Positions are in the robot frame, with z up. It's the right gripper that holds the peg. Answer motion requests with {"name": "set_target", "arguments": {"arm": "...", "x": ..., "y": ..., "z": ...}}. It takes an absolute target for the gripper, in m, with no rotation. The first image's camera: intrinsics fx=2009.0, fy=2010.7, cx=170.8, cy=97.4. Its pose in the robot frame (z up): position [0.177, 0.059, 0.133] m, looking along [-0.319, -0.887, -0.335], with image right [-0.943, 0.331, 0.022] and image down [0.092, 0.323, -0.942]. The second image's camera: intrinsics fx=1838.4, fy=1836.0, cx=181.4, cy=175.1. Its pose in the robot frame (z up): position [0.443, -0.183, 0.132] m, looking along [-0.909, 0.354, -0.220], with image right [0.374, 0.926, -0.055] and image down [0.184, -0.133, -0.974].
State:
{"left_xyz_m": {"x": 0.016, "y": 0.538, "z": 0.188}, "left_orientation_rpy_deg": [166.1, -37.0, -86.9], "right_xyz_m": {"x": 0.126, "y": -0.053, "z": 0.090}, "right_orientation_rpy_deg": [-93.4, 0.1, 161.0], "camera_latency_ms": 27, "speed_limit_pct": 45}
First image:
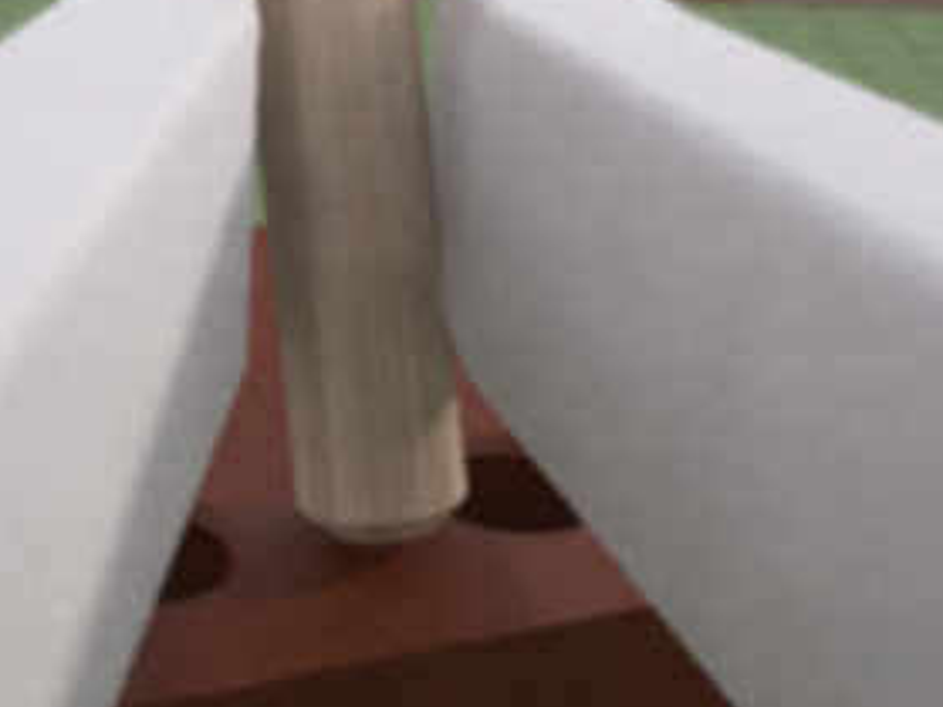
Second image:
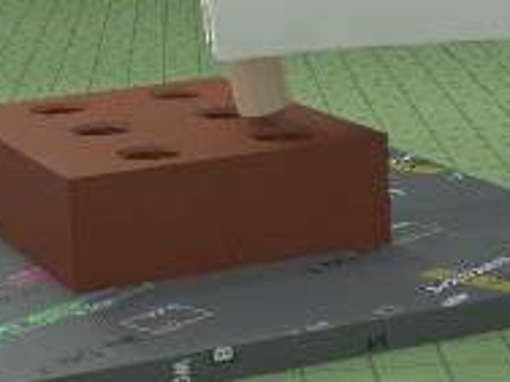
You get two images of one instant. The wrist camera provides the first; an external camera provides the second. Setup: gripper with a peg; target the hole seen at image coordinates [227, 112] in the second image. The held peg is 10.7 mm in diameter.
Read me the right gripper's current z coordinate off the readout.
0.090 m
